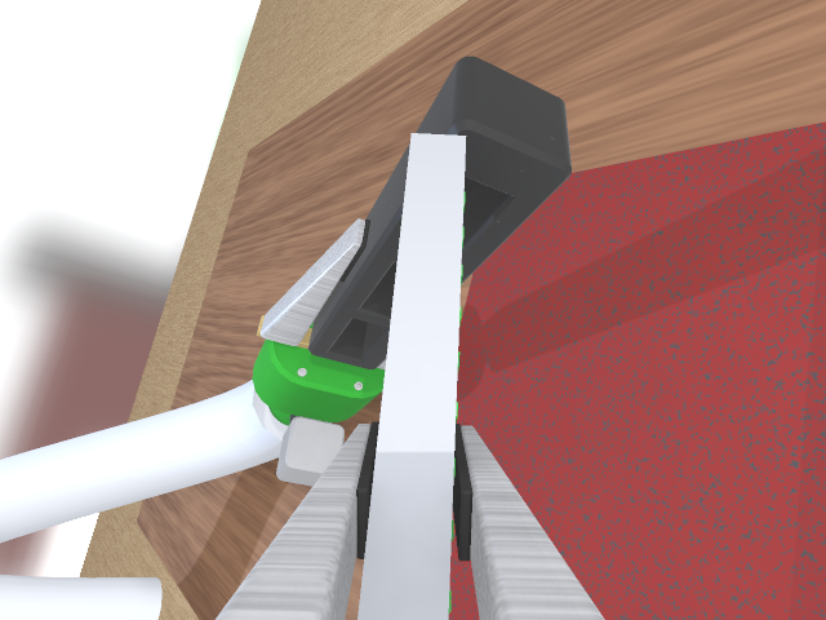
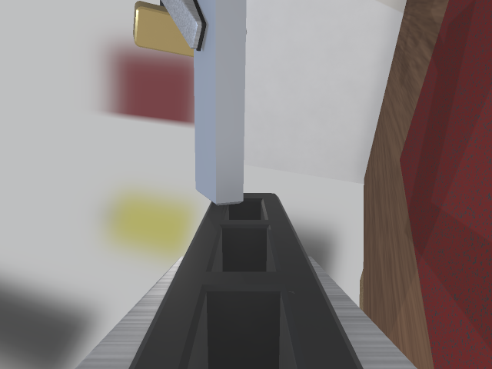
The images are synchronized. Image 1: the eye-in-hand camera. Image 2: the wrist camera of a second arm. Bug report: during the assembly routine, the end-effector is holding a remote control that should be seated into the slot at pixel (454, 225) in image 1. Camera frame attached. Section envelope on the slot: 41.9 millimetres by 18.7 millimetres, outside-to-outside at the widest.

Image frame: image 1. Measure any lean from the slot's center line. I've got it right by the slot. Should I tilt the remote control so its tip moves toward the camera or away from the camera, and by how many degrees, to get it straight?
Tip away from the camera, 1.5°

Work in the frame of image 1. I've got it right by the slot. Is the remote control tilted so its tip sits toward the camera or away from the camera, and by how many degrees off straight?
Tip toward the camera, 1.5°

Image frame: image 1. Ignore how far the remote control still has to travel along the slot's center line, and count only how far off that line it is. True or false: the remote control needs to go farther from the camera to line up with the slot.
True

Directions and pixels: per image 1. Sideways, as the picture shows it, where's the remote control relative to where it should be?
Too far left

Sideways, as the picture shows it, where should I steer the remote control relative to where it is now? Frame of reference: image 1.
Further right

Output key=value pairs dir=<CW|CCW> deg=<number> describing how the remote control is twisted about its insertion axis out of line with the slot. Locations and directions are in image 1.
dir=CCW deg=24.4
